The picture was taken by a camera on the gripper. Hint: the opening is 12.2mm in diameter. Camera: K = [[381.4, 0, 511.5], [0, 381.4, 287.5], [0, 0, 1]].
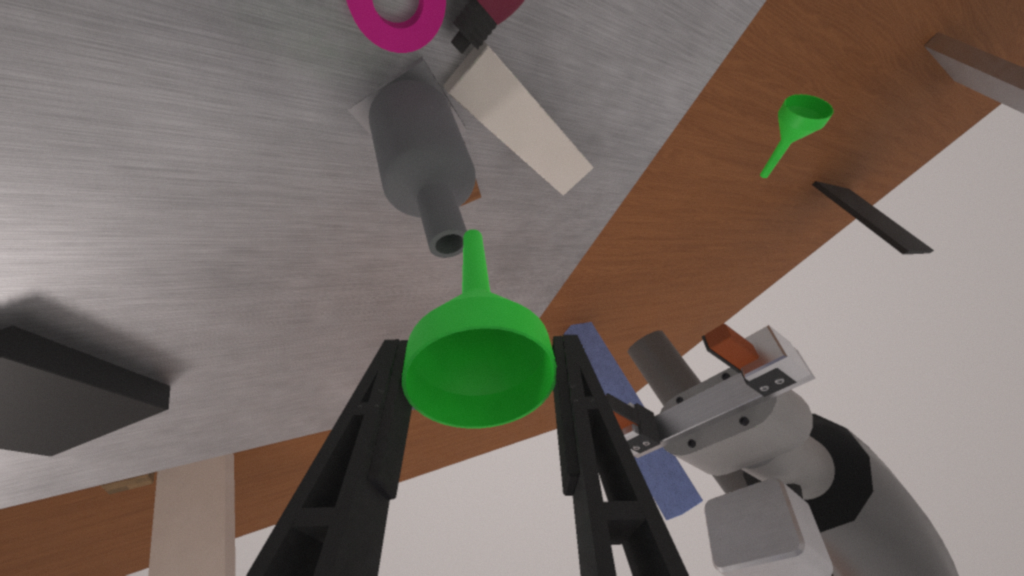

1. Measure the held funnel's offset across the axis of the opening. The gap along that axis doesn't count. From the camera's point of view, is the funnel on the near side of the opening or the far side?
The near side.
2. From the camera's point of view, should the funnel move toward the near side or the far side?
Toward the far side.
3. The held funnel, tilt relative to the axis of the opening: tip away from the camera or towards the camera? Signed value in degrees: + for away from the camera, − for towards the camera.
22.2
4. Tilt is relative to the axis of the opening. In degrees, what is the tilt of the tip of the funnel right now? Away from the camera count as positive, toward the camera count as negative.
+22.2°
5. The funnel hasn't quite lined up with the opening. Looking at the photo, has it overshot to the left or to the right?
It has overshot to the right.
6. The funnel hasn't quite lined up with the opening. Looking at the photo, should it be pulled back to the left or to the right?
It should be pulled back to the left.
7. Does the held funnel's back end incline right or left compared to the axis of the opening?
Left
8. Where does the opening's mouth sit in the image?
(449, 244)
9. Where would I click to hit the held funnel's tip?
(472, 237)
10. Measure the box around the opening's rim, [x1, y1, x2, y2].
[435, 234, 463, 253]
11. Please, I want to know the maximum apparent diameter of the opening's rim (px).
29 px
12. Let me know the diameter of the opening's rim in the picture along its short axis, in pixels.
19 px
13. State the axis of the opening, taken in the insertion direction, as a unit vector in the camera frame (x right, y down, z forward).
[-0.31, -0.80, 0.51]
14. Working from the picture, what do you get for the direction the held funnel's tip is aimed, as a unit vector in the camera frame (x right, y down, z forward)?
[-0.11, -0.59, 0.80]
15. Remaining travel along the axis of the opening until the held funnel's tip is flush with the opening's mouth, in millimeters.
8.8 mm
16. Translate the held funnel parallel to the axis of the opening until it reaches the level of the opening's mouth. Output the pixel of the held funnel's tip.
(467, 221)
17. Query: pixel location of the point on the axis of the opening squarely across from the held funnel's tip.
(454, 260)
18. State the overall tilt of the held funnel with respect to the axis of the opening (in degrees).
23.7°
